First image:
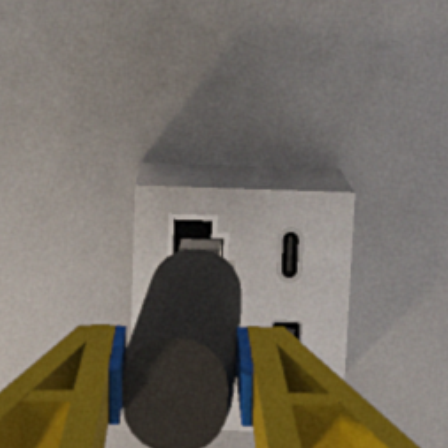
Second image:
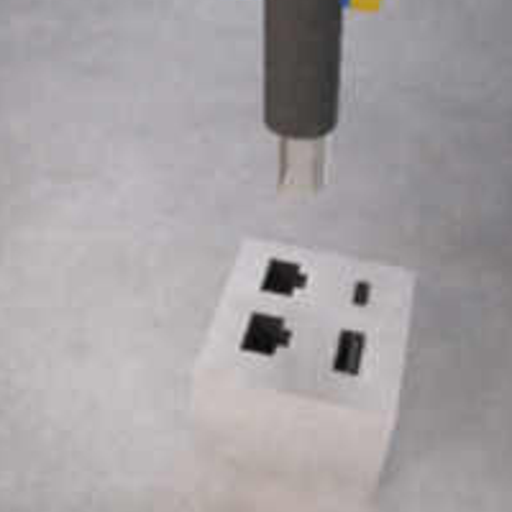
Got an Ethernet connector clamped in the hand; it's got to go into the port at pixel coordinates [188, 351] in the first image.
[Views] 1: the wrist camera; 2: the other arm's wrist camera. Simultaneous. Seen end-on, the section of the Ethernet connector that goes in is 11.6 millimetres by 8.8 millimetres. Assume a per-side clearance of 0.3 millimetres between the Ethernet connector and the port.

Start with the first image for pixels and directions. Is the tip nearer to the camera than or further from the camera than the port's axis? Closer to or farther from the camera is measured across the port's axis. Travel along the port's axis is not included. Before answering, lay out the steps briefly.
The first image: tip at (201, 273), port at (188, 351)
The second image: tip at (299, 184), port at (262, 333)
Let g be the gap along the axis, d the offset away from the first image's camera, and s the offset to the right in the first image
s ≈ 2.6 mm
In the first image it looks -12.8 mm out along the axis: 0.33 g + 0.95 d - 0.02 s = -12.8
In the second image it looks 31.6 mm out along the axis: 0.73 g - 0.68 d - 0.06 s = 31.6
Solving: g = 23.4 mm, d = -21.6 mm
Answer: nearer
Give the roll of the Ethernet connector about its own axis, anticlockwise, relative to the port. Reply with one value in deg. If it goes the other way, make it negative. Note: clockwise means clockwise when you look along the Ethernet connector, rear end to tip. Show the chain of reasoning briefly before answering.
Across its tip, its midline runs from (175, 272) to (227, 274)
Matched to the port, that would run from (175, 271) to (227, 274)
So it's rolled about 1° anticlockwise
Answer: 1
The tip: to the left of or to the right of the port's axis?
right
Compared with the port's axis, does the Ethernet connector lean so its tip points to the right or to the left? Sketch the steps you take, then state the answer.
Tip at (201, 273)
50 mm back along its center line: (178, 378)
If it were straight, that would be at (205, 378)
The difference has a component of 27.2 px to the left
At about 7.82 px/mm, that's 27.2 / 7.82 = 3.5 mm
Its rear end leans asin(3.5 / 50) = 4° that way, so its tip points to the right
Answer: right
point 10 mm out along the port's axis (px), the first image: (188, 369)
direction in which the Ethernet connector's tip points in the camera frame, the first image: [0.07, -0.16, 0.98]
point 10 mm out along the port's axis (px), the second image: (266, 296)
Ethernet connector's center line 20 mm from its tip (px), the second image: (301, 98)
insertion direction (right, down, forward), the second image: [-0.02, 0.66, 0.75]
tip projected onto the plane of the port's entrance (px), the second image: (288, 271)
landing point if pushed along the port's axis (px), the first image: (199, 239)
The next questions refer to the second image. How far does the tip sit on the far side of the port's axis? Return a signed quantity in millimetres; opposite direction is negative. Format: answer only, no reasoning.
21.3
